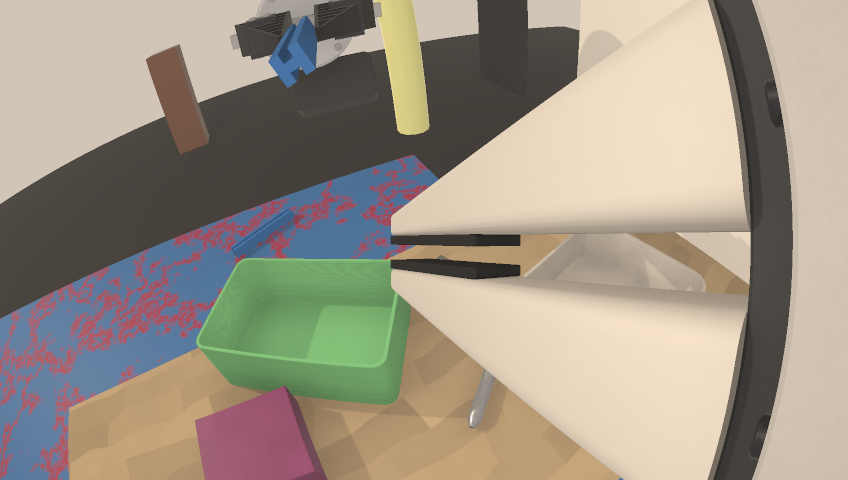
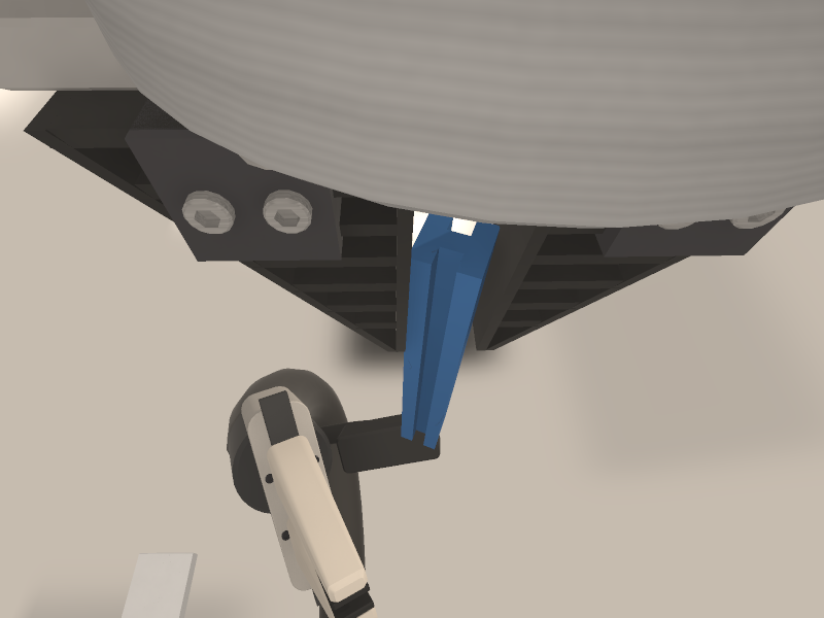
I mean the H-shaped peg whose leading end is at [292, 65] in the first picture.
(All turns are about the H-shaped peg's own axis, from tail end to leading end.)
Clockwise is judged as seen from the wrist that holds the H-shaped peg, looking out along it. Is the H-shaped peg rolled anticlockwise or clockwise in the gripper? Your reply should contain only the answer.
clockwise
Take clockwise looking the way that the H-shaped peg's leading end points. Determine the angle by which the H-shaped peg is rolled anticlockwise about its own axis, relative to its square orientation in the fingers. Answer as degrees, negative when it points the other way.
-22
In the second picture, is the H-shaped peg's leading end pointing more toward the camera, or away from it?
away
